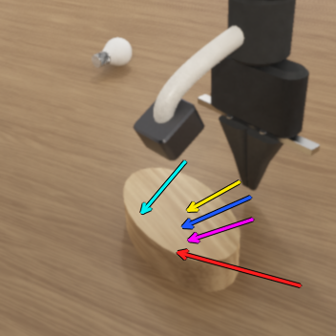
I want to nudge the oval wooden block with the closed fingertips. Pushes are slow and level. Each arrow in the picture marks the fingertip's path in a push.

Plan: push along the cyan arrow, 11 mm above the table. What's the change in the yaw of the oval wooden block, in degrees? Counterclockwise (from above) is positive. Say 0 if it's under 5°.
26
